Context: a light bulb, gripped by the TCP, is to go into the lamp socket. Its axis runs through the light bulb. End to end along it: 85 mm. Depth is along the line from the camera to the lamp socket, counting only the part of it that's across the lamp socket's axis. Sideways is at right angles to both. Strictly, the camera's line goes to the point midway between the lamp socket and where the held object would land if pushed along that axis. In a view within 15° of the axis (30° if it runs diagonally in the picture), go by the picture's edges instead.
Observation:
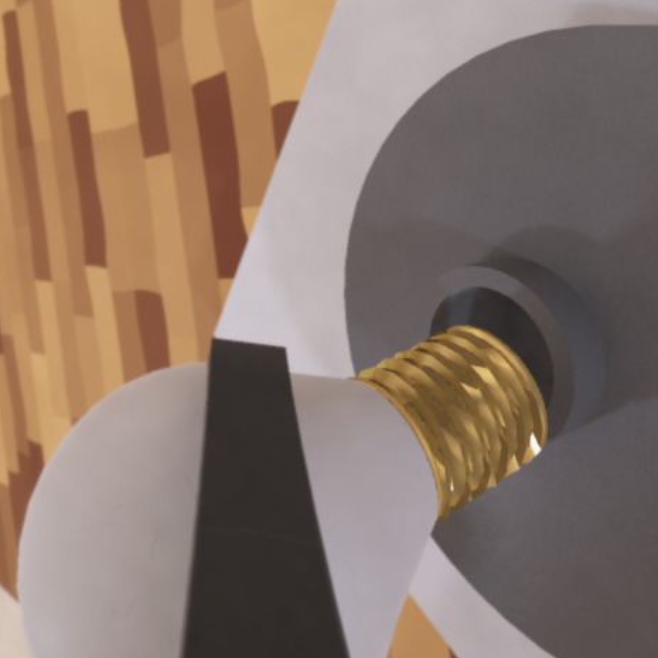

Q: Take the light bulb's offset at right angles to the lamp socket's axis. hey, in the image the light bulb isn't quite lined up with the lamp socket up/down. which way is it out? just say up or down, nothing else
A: down
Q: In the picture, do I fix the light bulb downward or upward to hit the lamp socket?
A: Fix it upward in the picture.
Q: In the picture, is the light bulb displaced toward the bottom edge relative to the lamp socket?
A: Yes
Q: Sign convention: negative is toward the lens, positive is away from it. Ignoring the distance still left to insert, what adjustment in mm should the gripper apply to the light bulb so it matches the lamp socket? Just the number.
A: 3
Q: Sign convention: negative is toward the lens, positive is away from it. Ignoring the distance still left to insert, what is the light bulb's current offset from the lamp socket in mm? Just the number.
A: -3
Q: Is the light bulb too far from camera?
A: No
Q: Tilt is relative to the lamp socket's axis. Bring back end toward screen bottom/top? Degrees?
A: Toward screen top, 5°
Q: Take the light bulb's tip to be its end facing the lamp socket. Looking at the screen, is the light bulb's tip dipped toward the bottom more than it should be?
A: No
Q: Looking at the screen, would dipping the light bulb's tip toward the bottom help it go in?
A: Yes
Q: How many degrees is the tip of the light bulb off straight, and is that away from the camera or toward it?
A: 12°, toward the camera
